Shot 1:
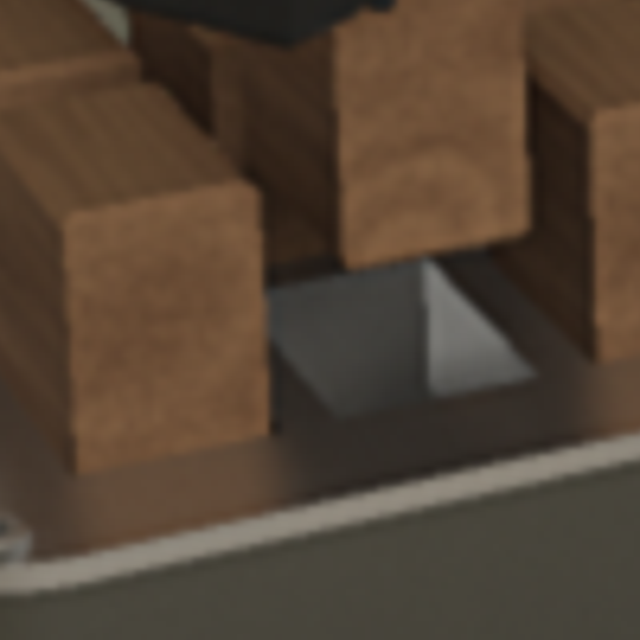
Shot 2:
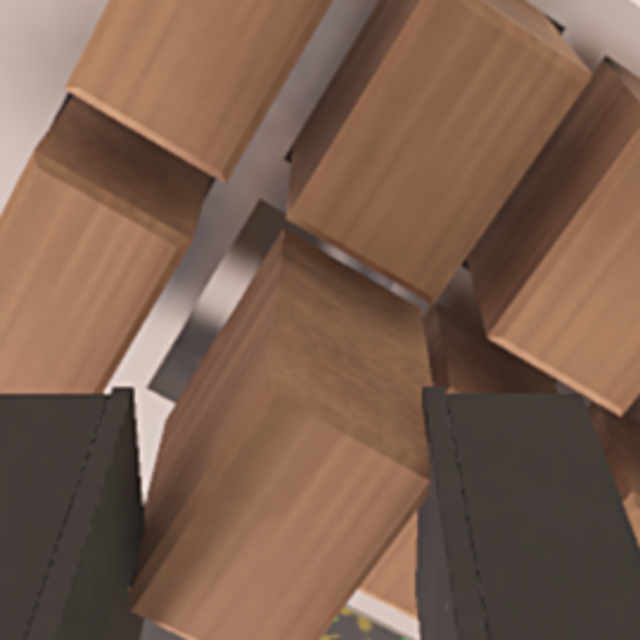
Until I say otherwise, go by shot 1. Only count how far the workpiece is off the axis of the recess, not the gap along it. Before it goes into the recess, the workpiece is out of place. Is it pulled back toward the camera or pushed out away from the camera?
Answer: Pushed out
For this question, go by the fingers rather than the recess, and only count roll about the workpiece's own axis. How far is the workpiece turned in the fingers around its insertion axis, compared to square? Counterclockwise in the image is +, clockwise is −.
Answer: -32°
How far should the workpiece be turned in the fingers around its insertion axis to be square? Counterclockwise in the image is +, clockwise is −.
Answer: 32°
